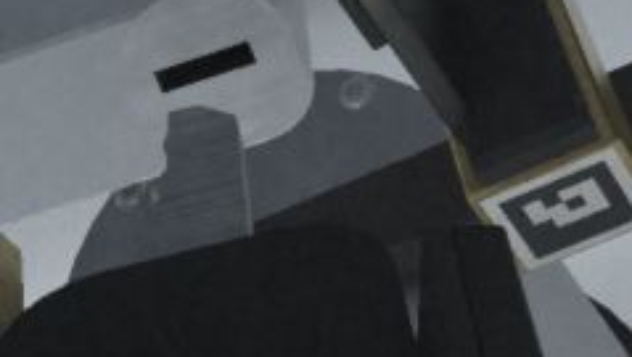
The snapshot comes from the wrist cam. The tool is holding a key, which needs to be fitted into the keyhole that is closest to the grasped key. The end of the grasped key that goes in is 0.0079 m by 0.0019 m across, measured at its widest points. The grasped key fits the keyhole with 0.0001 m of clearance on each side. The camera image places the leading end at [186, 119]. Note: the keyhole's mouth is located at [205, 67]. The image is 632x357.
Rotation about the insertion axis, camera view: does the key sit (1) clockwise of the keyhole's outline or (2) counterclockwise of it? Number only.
1

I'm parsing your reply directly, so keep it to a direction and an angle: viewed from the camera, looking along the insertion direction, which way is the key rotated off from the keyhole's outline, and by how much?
clockwise 6°

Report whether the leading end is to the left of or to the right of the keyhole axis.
Left

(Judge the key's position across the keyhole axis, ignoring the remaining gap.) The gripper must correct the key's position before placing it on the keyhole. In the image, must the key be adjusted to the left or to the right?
To the right

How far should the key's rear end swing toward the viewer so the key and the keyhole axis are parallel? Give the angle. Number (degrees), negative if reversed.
-1

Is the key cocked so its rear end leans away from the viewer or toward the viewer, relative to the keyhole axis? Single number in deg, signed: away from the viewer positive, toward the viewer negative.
-1

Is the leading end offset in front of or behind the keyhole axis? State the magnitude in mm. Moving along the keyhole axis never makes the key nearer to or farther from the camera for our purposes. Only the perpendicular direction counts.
Behind, 1 mm

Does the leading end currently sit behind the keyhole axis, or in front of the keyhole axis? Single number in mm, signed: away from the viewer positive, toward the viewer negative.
1

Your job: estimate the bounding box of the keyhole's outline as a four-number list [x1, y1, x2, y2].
[153, 40, 257, 93]

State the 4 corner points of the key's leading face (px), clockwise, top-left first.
[168, 112], [198, 104], [204, 126], [175, 133]

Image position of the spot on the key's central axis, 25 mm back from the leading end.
[197, 318]

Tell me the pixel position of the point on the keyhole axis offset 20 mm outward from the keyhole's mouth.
[203, 205]

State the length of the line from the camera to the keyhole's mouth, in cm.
13.6 cm

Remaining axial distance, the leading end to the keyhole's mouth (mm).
7 mm

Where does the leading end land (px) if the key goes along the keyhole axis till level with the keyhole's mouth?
[188, 72]

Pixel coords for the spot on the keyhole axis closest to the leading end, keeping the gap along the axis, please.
[204, 113]

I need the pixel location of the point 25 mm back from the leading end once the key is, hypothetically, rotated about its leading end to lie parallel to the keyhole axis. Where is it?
[180, 324]
